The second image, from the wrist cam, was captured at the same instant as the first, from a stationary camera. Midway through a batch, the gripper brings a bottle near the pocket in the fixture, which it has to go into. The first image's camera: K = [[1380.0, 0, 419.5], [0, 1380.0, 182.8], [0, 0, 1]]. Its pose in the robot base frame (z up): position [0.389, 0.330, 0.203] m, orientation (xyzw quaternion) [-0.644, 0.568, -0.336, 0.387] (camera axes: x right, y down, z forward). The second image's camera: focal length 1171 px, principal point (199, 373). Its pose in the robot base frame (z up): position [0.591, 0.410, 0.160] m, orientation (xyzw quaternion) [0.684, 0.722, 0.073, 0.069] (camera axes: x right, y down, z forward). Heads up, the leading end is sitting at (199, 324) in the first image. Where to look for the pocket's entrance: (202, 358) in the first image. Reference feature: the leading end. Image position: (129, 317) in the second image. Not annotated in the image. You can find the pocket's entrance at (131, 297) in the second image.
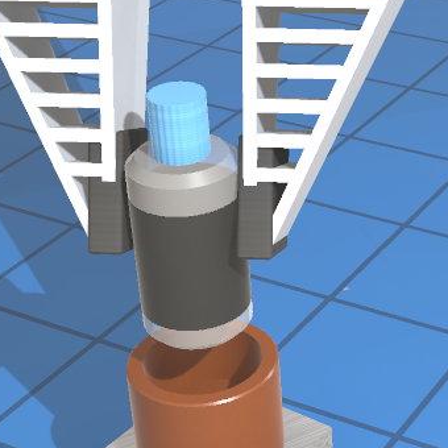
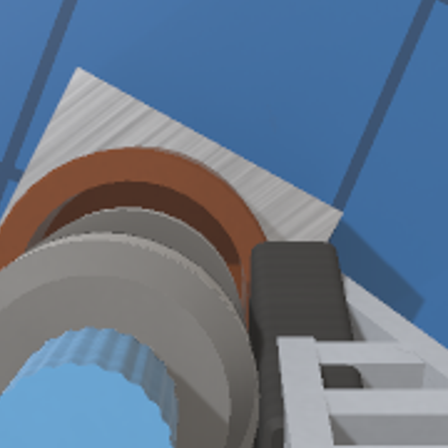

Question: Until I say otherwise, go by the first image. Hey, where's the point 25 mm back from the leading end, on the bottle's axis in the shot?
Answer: (188, 214)

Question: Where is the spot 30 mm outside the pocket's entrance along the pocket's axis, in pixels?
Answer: (189, 229)

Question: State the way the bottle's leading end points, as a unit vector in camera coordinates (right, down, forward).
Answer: [0.01, 0.88, 0.48]

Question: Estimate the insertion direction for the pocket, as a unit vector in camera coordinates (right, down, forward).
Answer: [0.01, 0.88, 0.48]

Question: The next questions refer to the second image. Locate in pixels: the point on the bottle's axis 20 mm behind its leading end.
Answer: (115, 356)

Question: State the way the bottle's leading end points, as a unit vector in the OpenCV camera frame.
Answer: [0.00, -0.20, 0.98]

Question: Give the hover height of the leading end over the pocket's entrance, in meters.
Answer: 0.008

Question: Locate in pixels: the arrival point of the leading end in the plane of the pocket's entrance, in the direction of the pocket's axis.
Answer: (134, 306)

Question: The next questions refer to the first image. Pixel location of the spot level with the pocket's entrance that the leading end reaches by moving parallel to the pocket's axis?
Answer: (202, 356)

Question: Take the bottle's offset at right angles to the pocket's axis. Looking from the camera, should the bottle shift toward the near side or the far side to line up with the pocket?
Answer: Near side

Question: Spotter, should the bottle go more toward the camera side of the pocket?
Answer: Yes

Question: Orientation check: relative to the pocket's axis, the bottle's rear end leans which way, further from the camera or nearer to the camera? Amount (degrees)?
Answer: 0°

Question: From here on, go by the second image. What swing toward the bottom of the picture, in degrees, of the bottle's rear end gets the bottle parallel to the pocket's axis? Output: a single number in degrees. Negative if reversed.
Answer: 0

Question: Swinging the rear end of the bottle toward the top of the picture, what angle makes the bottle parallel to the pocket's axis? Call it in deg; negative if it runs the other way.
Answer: 0
